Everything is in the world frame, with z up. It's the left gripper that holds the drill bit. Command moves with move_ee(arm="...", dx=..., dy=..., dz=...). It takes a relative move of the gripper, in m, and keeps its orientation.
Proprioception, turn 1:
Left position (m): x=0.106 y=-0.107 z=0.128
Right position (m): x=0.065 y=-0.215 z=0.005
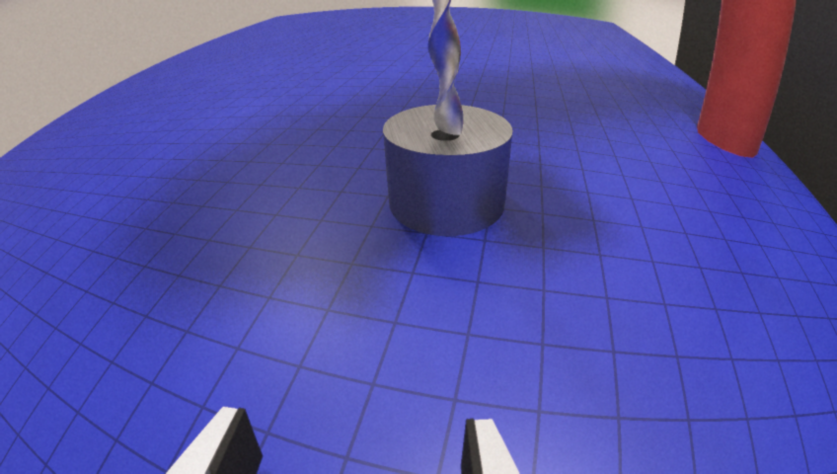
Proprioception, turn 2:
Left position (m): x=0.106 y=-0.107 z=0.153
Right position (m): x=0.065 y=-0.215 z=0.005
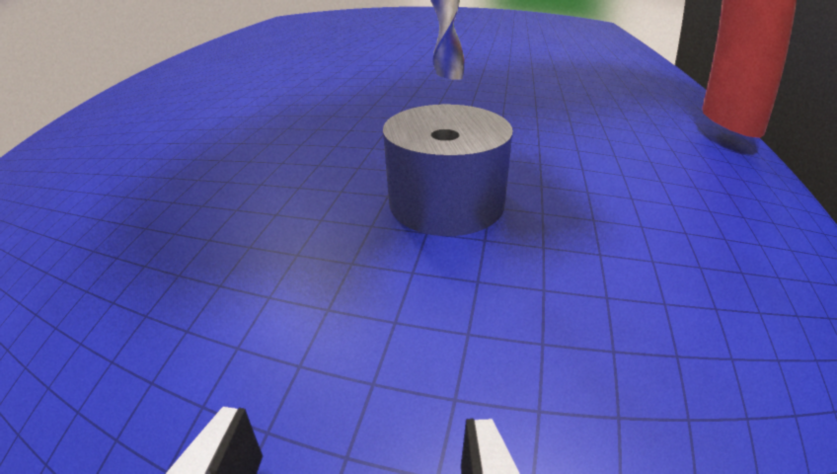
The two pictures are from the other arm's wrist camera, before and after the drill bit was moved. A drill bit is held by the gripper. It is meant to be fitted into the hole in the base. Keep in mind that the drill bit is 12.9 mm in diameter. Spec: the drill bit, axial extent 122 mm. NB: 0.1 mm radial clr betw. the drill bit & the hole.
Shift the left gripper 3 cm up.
move_ee(arm="left", dx=0.000, dy=0.000, dz=0.030)
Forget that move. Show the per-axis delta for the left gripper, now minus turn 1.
x=0.000 y=0.000 z=0.025
